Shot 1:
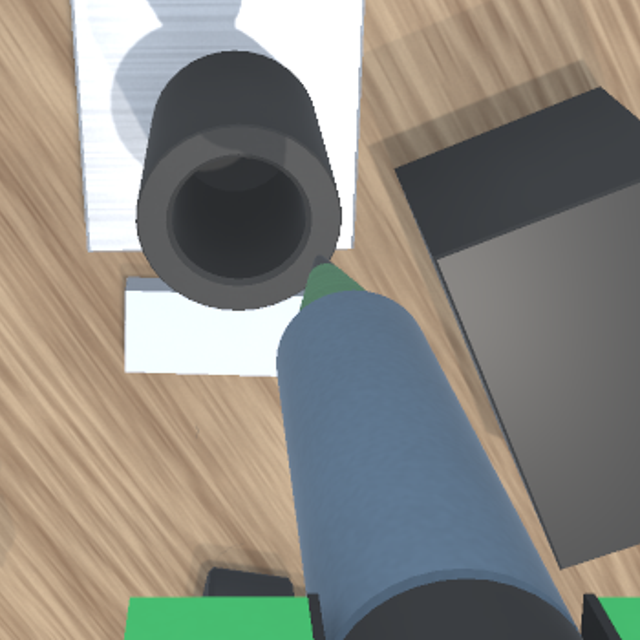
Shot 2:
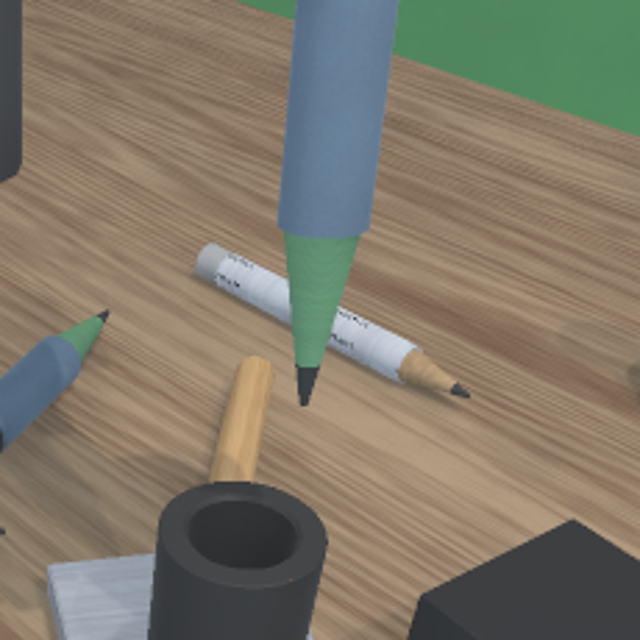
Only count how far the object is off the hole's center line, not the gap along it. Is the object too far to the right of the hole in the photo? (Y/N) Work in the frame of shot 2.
Y
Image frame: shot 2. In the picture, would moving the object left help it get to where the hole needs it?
Yes
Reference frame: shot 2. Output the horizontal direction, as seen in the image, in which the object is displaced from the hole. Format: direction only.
right
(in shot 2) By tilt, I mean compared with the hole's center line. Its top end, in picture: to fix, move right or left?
right
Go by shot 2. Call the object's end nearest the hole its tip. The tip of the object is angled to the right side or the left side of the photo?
It is angled to the right side.
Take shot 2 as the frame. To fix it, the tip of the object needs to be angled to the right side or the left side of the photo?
It needs to be angled to the left side.
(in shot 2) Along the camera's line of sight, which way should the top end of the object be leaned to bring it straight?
Toward the camera
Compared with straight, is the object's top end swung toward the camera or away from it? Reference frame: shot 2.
The top end is swung away from the camera.
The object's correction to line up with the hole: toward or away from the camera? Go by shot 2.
Toward
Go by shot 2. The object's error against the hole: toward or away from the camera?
Away
